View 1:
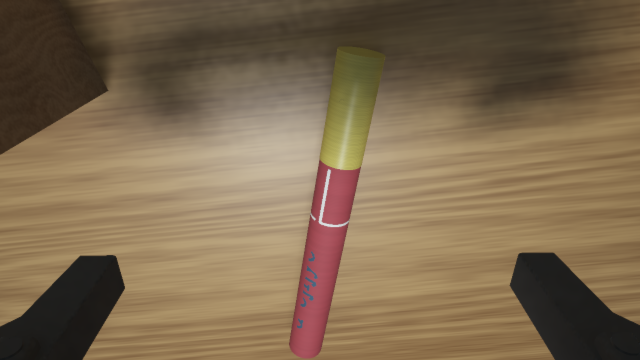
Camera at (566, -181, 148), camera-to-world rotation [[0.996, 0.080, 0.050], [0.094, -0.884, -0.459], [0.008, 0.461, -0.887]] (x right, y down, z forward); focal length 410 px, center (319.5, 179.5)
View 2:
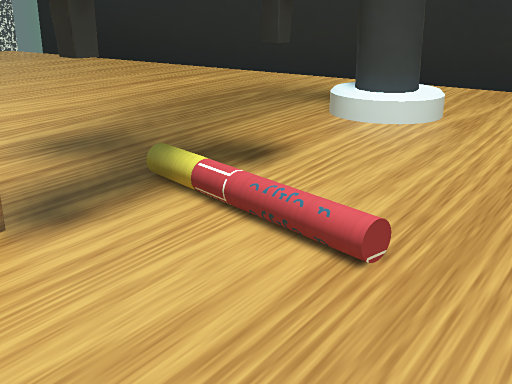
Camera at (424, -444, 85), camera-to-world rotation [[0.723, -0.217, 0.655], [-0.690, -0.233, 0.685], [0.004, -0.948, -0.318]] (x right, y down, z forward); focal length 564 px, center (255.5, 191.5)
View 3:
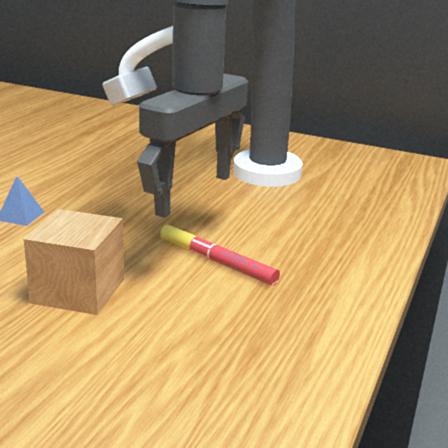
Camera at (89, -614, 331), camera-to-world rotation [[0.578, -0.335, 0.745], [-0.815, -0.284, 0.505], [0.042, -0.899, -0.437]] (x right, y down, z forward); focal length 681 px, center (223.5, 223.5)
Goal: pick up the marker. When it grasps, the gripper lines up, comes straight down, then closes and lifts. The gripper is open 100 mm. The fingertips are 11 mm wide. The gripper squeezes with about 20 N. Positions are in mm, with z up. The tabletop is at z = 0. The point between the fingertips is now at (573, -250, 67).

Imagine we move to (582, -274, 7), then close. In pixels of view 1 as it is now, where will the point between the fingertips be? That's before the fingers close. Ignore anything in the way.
(334, 224)

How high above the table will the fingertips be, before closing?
7 mm

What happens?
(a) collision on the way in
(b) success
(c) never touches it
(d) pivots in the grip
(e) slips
b

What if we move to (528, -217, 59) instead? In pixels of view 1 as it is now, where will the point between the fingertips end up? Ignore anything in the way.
(134, 124)

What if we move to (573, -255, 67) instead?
(316, 287)

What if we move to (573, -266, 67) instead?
(312, 319)

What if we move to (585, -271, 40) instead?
(346, 269)

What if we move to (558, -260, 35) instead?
(268, 228)

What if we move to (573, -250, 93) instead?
(318, 357)

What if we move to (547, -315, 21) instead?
(243, 315)

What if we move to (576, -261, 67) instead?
(325, 305)
